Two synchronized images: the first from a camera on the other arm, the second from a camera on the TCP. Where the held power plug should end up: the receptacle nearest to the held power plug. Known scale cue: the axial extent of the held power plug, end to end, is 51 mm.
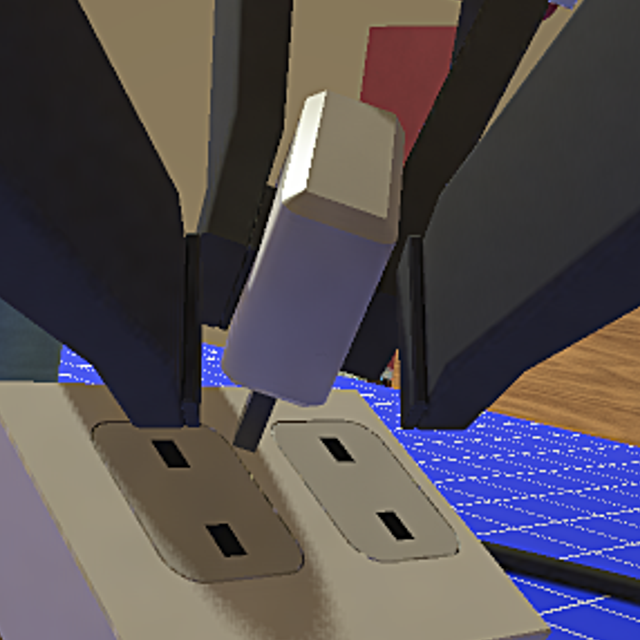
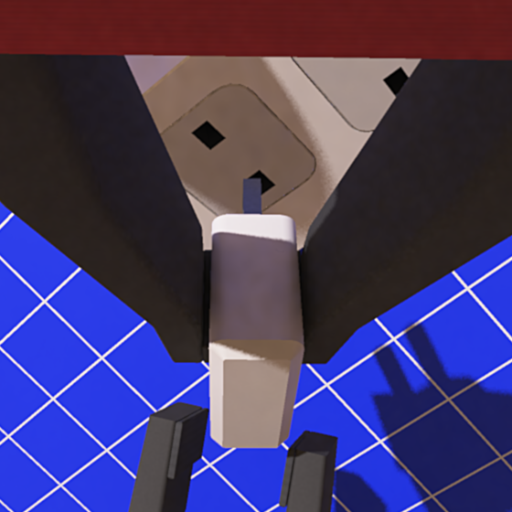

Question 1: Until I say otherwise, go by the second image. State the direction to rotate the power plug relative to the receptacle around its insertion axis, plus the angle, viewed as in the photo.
counterclockwise, 39°

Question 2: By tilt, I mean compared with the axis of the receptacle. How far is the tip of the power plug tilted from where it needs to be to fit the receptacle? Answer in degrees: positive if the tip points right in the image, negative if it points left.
+10°

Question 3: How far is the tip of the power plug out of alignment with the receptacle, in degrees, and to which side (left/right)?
10 degrees, right

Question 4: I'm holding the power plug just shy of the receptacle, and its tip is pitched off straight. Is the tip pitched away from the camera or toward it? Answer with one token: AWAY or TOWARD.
TOWARD
